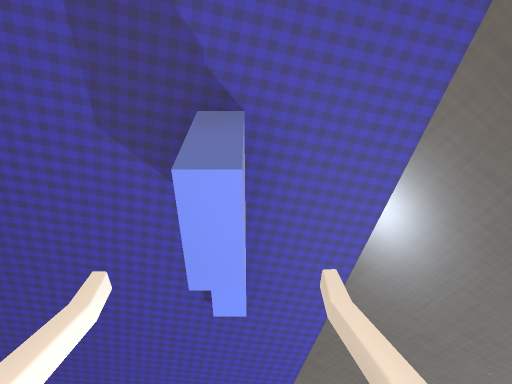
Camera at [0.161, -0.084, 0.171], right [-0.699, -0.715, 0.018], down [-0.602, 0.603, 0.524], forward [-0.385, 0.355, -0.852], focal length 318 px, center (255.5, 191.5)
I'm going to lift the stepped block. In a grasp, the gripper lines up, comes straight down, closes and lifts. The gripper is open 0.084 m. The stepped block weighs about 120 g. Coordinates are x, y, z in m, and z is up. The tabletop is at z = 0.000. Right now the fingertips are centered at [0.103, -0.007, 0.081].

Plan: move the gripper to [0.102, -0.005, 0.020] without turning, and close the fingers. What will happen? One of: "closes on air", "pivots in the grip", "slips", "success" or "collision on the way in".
success

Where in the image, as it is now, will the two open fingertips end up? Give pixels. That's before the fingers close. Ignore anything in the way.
[149, 201] and [298, 200]

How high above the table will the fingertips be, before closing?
0.020 m
